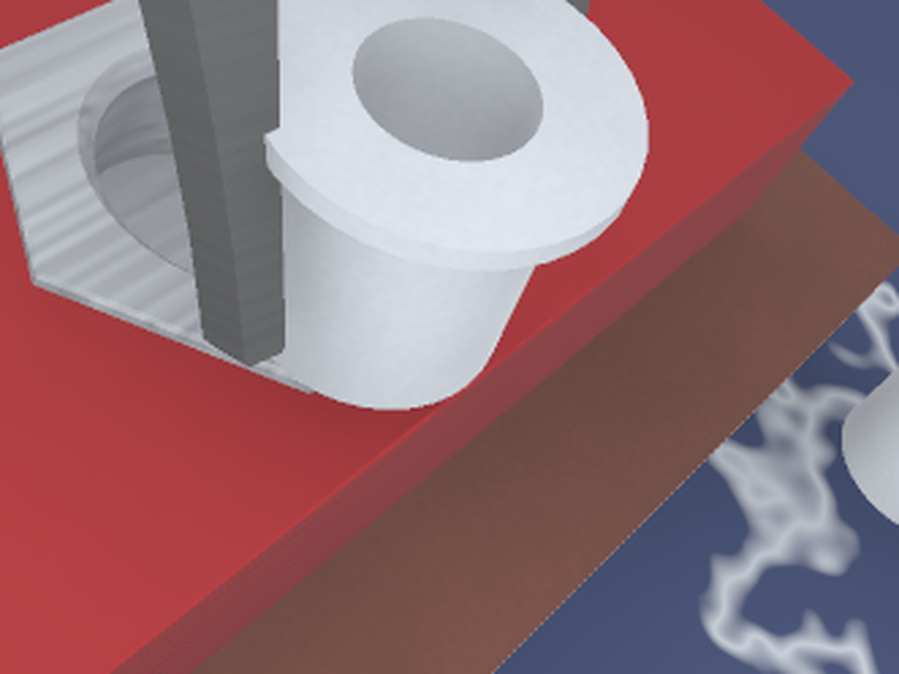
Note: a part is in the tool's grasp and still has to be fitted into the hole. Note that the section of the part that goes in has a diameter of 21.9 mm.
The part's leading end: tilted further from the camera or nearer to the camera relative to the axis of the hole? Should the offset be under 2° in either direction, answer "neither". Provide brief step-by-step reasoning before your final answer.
Leading end at [370, 299]
20 mm back along its center line: [432, 131]
If it were straight, that would be at [466, 135]
The difference has a component of 10.0 px nearer to the camera
At about 9.02 px/mm, that's 10.0 / 9.02 = 1.1 mm
Its top leans asin(1.1 / 20) = 3° that way, so its leading end points further from the camera
Final answer: Further
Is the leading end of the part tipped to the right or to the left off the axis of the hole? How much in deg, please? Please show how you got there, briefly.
Leading end at [370, 299]
20 mm back along its center line: [432, 131]
If it were straight, that would be at [466, 135]
The difference has a component of 32.4 px to the left
At about 13.75 px/mm, that's 32.4 / 13.75 = 2.4 mm
Its top leans asin(2.4 / 20) = 7° that way, so its leading end points to the right
Final answer: Right, 7°
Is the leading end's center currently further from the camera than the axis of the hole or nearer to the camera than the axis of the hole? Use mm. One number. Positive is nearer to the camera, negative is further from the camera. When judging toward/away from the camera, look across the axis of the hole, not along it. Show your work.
Leading end at [370, 299], hole at [240, 160]
Gap along the axis ≈ 1.6 mm
Pushed straight in, it lands at [364, 310]
Its miss has a component of 77.6 px nearer to the camera
Scale that way ≈ 8.45 px/mm
Offset = 77.6 / 8.45 = 9.2 mm
Final answer: 9.2
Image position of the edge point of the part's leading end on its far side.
[409, 210]
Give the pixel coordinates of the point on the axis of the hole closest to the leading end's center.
[245, 148]
